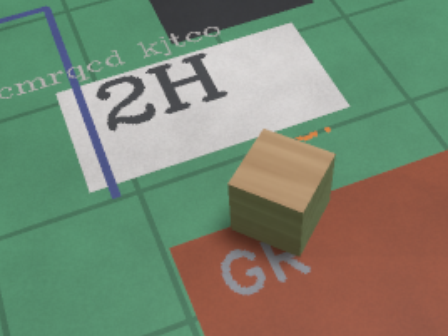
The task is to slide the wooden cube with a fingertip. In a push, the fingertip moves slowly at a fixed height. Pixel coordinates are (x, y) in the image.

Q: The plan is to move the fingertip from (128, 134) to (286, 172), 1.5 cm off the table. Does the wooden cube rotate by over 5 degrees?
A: Yes
